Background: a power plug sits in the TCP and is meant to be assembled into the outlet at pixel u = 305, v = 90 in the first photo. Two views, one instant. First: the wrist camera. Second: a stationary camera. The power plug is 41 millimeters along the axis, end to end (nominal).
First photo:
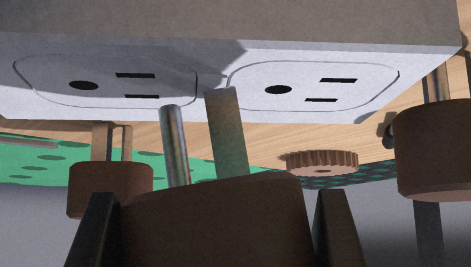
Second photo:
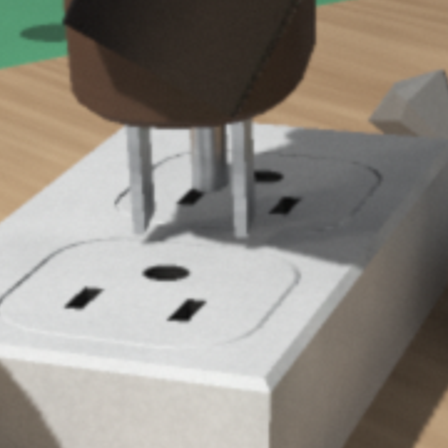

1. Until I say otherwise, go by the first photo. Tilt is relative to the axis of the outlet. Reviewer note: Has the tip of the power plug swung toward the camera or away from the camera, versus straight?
The tip has swung 1.8° toward the camera.
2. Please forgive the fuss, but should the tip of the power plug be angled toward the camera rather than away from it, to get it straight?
No
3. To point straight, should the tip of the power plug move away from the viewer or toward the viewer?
away
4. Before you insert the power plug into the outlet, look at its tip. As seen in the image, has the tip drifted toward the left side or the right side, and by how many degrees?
The left side, 8.8 degrees
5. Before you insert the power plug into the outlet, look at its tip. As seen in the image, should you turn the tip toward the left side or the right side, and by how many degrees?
The right side, 8.8 degrees
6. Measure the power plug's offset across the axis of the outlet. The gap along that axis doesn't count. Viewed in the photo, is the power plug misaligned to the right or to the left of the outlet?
Left
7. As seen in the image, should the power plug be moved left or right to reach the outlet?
Right
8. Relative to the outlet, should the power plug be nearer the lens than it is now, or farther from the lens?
Farther
